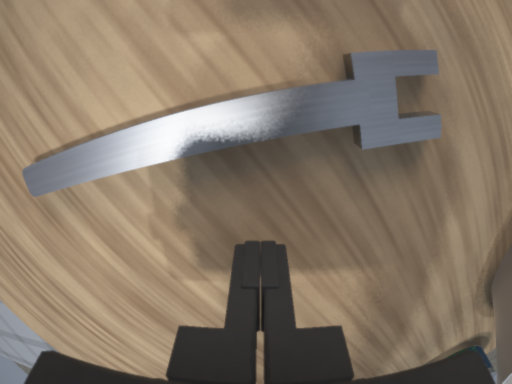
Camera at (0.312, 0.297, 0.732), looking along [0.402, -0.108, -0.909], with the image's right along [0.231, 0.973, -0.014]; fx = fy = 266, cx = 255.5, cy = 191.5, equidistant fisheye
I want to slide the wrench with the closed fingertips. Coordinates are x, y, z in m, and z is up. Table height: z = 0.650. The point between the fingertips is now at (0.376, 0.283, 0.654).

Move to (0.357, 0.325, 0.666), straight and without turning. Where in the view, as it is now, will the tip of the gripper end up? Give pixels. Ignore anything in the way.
(383, 213)

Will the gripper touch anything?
No.
